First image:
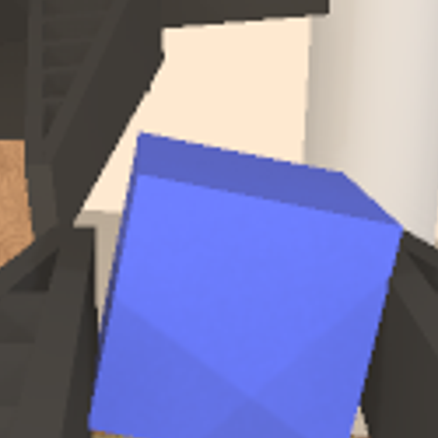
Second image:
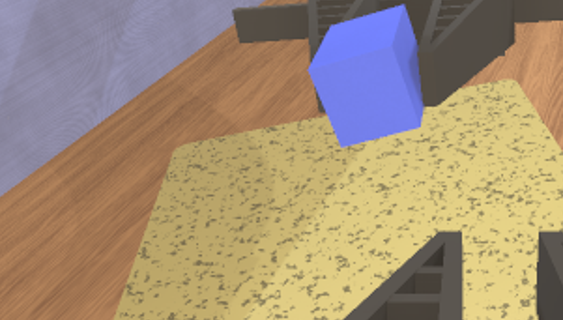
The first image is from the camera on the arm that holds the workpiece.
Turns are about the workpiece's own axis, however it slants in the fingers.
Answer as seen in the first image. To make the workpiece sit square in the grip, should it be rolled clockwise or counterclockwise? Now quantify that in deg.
counterclockwise, 11°
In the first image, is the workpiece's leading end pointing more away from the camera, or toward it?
away
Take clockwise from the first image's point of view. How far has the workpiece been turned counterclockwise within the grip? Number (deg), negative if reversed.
-11
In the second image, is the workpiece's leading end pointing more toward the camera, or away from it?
toward
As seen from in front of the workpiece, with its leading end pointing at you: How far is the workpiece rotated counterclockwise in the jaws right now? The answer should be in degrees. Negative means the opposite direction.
11
